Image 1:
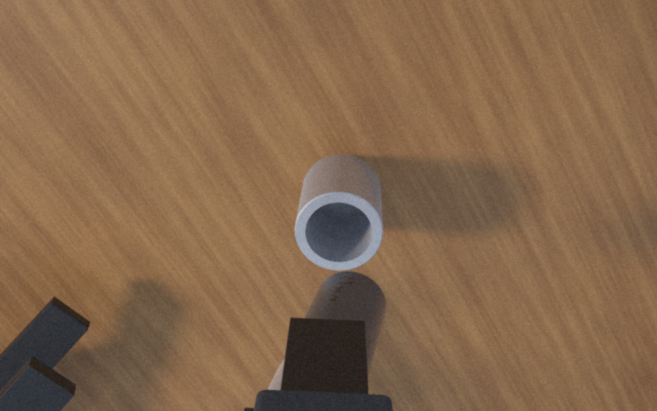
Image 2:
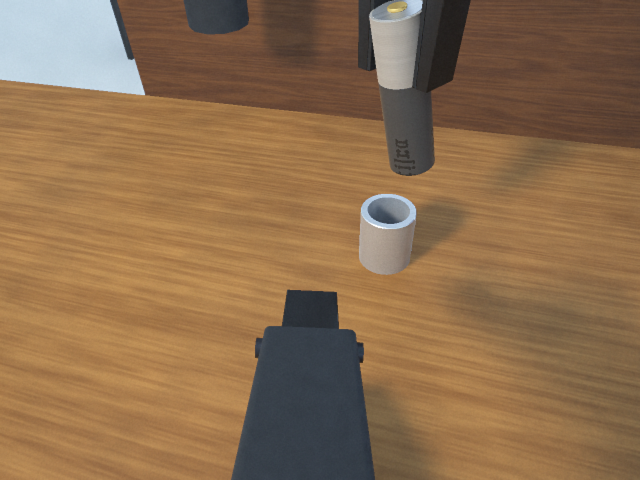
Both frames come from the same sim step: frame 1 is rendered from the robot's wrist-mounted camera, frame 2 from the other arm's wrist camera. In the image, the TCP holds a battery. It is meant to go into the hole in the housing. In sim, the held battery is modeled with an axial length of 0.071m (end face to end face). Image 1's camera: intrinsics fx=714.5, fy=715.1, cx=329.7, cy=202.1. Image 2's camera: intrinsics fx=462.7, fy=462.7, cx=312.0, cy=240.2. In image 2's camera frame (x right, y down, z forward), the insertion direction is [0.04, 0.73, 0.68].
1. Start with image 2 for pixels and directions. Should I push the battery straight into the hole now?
Not yet. Tilt the battery's back end 10° right and 4° farther from the camera, pivoting on its tip. Shift the battery 9 mm left. Then slide it straight in.
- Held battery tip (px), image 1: [350, 303]
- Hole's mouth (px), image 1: [338, 232]
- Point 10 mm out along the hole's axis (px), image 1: [337, 247]
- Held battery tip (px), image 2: [412, 162]
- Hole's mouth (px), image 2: [388, 210]
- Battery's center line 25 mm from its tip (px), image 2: [407, 116]
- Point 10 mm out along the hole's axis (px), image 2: [390, 194]
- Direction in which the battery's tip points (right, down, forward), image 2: [0.22, 0.69, 0.69]
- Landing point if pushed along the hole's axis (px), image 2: [405, 212]
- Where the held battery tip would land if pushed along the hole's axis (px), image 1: [352, 253]
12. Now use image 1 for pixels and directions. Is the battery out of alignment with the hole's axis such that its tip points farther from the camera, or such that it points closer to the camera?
Farther
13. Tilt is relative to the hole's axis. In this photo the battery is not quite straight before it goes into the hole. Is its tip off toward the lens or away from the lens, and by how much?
Away from the lens, 6°
